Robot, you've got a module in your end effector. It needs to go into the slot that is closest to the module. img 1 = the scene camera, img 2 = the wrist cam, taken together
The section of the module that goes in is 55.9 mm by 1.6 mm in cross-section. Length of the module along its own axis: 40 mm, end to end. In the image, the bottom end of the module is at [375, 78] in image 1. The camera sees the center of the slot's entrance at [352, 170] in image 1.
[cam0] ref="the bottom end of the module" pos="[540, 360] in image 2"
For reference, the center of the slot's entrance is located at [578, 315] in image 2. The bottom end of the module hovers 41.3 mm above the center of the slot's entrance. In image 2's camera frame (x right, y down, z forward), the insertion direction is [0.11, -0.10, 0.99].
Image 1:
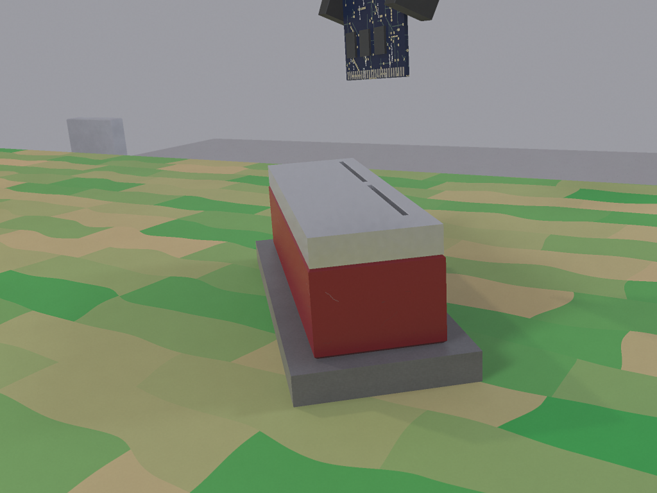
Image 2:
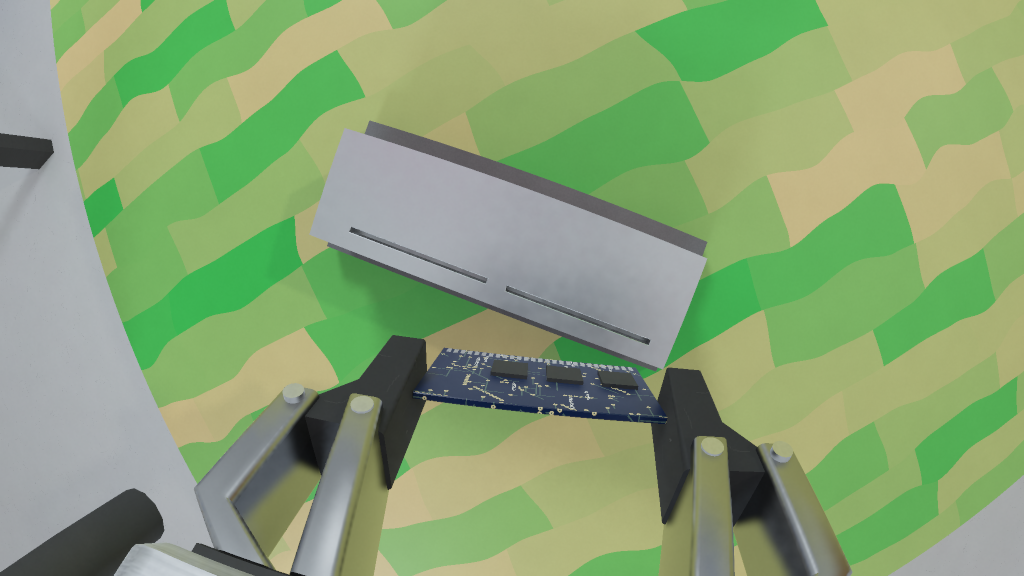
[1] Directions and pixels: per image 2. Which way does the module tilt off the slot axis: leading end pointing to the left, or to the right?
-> Left

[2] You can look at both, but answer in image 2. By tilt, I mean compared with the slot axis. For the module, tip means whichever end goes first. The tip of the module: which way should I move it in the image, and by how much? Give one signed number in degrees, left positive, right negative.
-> -3°

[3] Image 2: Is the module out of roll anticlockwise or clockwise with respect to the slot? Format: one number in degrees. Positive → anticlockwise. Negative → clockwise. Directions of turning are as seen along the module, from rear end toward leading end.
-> 14

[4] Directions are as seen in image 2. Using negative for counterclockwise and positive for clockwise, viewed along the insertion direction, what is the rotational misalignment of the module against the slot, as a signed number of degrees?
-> -14°

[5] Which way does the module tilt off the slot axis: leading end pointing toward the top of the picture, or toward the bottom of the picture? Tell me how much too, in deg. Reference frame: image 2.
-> 2° up

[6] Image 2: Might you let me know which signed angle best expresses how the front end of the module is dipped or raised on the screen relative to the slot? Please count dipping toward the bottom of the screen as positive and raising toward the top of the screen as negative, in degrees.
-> -2°

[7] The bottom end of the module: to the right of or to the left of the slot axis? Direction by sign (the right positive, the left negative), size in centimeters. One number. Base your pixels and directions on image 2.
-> -1.24

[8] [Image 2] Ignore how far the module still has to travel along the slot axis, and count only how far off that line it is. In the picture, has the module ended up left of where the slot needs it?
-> Yes

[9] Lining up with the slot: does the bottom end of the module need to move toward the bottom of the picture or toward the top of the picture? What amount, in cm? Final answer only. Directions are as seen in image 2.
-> 0.67 cm up

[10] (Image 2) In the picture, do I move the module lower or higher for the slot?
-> Move it higher in the picture.

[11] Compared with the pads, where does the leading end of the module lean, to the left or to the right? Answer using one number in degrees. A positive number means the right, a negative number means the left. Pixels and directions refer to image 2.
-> -3

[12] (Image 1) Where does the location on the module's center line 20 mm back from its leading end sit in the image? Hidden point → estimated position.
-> [373, 31]

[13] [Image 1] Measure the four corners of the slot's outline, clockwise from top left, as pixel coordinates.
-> [339, 161], [343, 161], [367, 181], [363, 181]

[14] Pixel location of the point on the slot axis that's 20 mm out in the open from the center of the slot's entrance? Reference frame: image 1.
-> [350, 127]

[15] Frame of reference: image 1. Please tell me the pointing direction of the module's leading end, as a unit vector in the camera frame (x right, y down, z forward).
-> [0.06, 0.97, 0.23]

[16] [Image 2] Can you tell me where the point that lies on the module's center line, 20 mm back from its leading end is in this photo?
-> [540, 382]

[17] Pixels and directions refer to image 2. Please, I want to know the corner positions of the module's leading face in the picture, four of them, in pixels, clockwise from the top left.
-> [446, 347], [633, 367], [632, 372], [446, 353]

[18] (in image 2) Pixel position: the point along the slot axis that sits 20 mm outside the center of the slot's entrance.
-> [581, 325]

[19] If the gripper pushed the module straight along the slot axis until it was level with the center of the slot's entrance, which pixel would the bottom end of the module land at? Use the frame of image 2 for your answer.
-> [544, 333]

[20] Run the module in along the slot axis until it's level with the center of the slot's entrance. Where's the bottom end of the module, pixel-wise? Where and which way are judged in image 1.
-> [379, 172]

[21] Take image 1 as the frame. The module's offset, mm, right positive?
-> 12.3 mm
